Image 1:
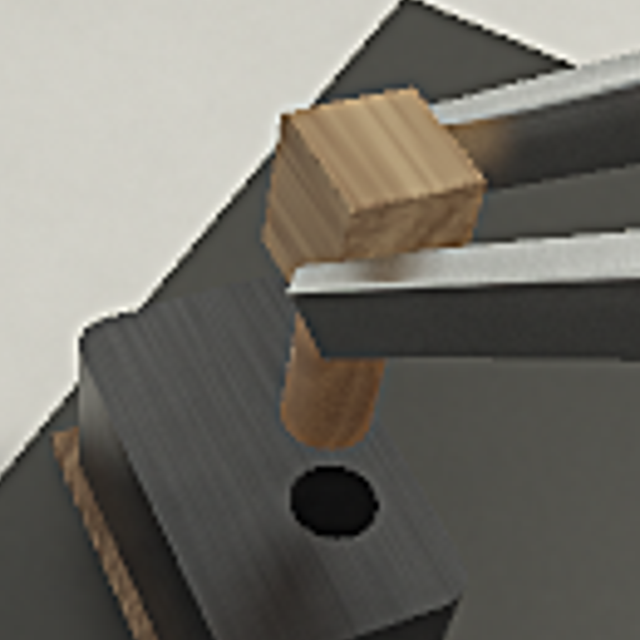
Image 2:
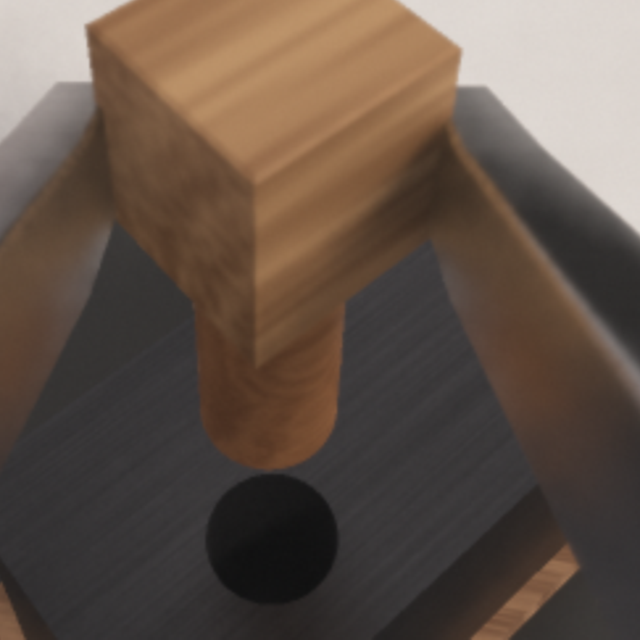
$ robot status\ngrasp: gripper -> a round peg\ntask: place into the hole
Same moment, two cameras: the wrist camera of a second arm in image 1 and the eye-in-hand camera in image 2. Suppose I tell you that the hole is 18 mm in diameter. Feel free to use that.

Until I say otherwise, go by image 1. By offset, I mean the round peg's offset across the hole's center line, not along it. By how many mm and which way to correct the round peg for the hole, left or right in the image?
5 mm right
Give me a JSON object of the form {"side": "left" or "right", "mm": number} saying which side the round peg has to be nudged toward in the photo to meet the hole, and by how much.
{"side": "right", "mm": 5}
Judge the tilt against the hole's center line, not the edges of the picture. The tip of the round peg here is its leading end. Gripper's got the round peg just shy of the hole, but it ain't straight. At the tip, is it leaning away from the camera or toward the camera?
Toward
